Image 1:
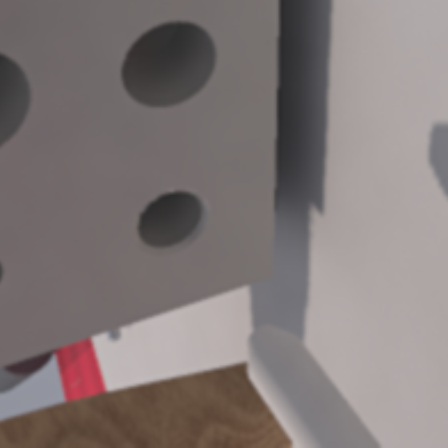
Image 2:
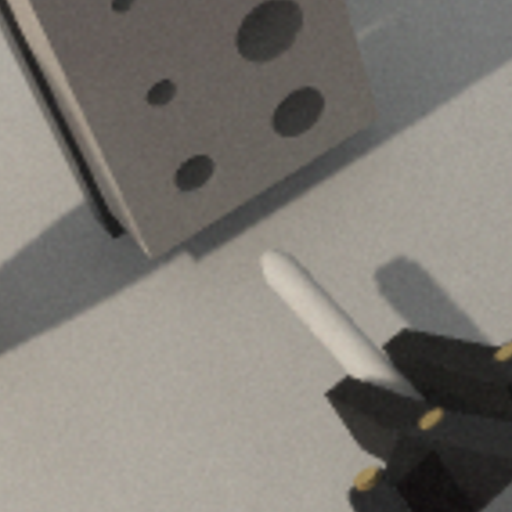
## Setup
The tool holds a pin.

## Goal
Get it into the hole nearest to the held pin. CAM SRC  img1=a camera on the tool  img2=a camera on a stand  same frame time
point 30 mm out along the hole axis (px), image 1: (248, 341)
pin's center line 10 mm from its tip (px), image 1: (294, 385)
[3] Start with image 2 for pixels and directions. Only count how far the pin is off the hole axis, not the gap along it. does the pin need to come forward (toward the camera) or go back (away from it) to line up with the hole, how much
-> forward, 2 mm
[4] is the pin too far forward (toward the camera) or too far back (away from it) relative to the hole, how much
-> too far back, 2 mm
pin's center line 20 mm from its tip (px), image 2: (320, 313)
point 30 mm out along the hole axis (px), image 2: (267, 251)
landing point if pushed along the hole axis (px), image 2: (198, 179)
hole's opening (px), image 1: (172, 222)
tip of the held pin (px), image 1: (261, 339)
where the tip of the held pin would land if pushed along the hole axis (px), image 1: (182, 219)
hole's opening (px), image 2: (196, 175)
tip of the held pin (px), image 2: (269, 256)
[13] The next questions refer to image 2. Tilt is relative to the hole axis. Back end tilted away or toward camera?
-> away
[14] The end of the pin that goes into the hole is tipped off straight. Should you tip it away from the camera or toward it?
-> away
